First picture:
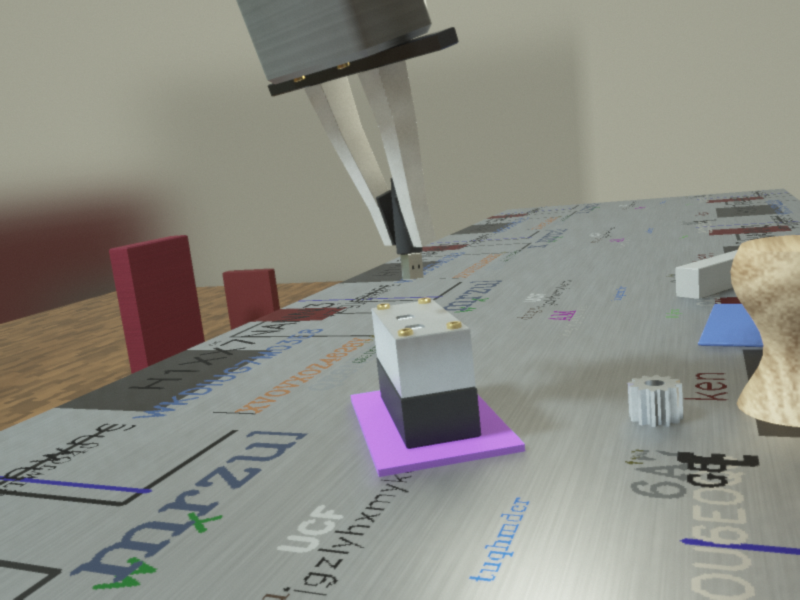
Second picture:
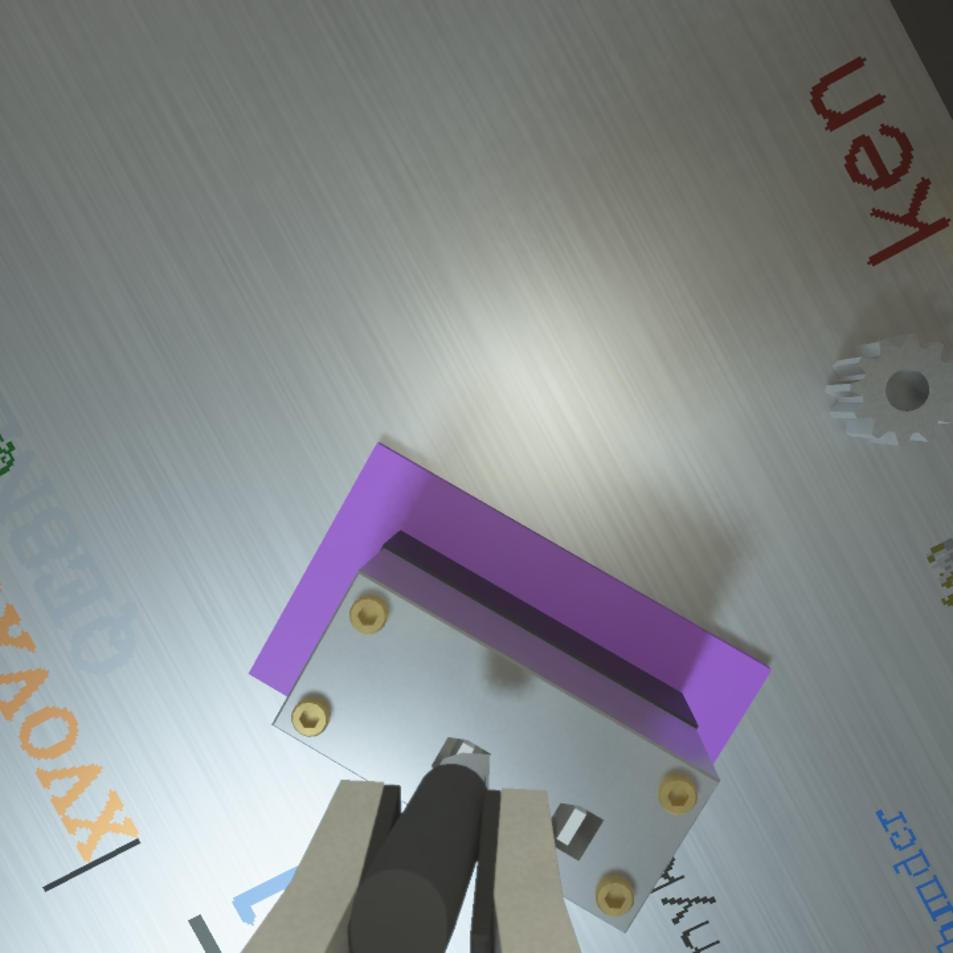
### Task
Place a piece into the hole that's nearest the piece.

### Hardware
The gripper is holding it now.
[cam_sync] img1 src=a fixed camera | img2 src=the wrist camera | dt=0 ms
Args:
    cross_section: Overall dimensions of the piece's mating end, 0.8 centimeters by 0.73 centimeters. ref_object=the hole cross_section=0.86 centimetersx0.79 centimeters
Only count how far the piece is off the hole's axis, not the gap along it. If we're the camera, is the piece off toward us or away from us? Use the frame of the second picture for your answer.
toward us
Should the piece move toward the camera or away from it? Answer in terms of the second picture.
away
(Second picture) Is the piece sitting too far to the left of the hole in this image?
No
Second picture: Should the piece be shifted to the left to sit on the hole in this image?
Yes
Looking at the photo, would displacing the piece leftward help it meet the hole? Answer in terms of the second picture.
Yes
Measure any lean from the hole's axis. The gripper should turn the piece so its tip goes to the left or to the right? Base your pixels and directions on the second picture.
So the tip goes to the left.
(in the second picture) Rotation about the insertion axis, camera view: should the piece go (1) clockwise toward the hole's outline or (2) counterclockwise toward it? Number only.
1
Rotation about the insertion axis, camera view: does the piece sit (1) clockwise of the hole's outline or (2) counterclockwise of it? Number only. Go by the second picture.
2
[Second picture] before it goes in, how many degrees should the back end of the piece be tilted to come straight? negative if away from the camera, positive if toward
-4°
